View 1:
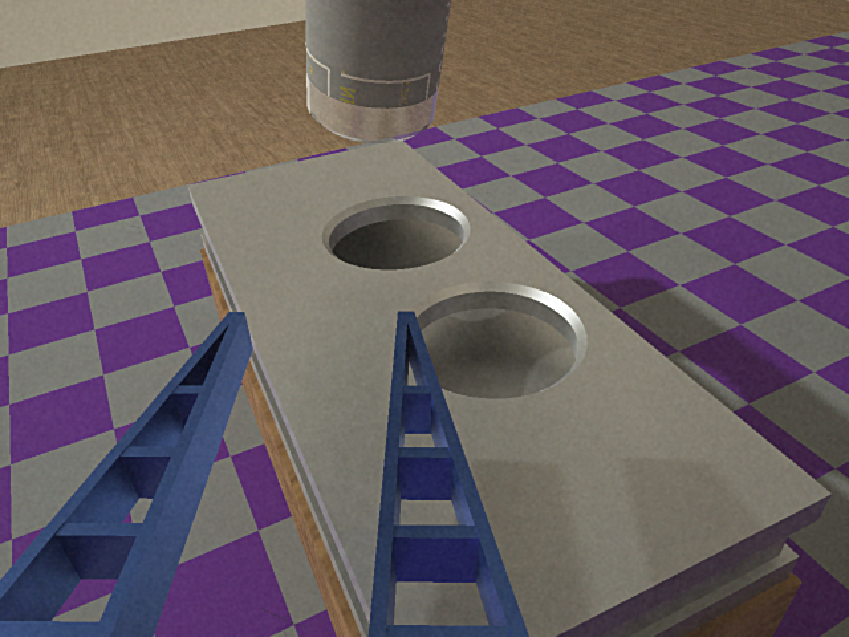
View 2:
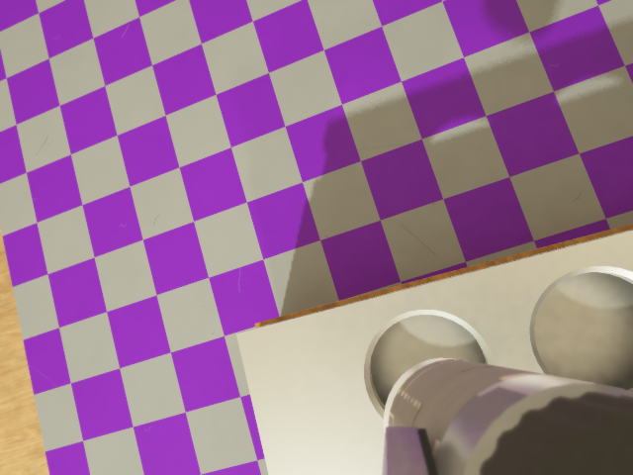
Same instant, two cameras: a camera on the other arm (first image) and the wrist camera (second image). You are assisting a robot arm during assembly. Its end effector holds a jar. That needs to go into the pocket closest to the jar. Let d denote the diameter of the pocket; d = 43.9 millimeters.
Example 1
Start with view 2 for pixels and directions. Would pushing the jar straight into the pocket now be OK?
No. Swing the jar's tail end 11° left and 7° toward the bottom of the picture, pivoting on its leading end. Shift the jar 4 mm left and 5 mm toward the top of the picture. Then slide it straight in.
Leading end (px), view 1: [371, 112]
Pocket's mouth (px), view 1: [396, 229]
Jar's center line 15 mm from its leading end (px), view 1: [374, 60]
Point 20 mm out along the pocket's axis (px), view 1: [391, 172]
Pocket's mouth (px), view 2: [428, 374]
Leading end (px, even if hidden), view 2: [446, 422]
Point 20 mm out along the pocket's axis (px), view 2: [430, 387]
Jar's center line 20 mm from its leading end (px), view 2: [468, 438]
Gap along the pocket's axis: 40 mm
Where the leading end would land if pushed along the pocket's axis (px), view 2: [438, 388]
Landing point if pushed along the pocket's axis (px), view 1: [382, 237]
